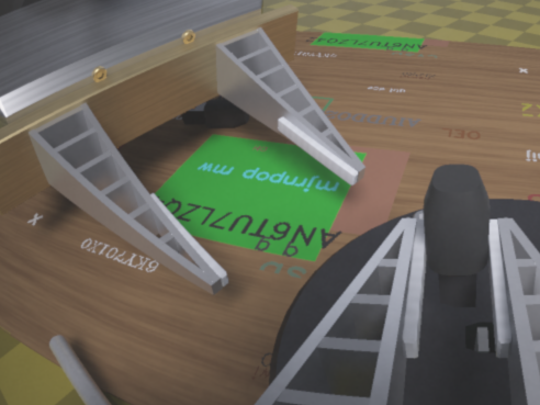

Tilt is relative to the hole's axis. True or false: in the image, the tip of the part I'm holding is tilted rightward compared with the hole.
True
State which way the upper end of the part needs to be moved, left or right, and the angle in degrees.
Right, 4 degrees
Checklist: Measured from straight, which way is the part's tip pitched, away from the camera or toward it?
The tip is pitched 2° away from the camera.
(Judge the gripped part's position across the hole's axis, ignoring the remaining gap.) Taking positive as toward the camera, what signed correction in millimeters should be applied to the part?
+4.8 mm
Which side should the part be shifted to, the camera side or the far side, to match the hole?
The camera side, 4.8 mm.
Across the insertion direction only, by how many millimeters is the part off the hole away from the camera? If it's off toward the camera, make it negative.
+4.8 mm
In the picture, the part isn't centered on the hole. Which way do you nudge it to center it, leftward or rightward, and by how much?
Rightward, 6.6 mm
